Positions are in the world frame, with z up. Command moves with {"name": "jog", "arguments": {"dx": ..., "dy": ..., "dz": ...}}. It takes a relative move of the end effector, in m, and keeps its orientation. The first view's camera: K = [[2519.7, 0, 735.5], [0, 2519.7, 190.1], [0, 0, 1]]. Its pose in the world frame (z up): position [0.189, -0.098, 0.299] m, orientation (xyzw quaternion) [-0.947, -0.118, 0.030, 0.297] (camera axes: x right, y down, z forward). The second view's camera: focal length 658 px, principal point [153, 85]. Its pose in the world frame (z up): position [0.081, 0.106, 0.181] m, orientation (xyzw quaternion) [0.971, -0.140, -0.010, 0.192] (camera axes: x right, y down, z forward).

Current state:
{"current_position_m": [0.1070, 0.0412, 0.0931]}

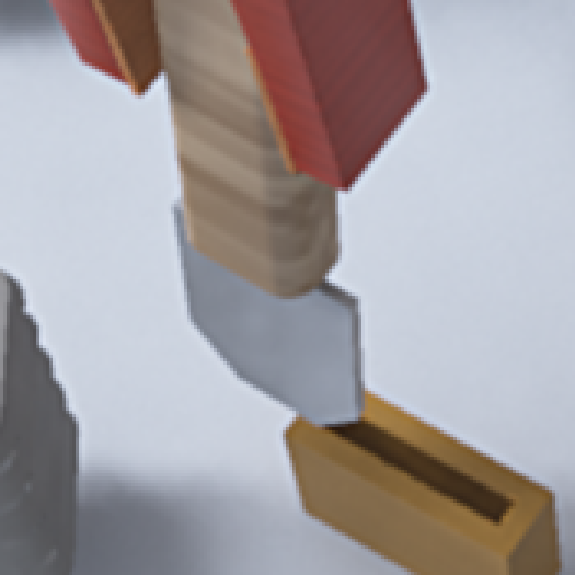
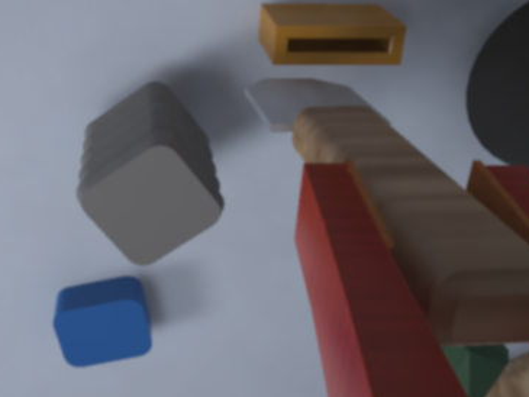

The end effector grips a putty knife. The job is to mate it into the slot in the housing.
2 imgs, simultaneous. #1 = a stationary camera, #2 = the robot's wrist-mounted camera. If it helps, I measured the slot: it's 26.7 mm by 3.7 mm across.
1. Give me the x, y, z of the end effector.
[0.1070, 0.0412, 0.0931]
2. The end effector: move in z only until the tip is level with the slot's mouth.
{"name": "jog", "arguments": {"dx": 0.0000, "dy": 0.0000, "dz": -0.0100}}
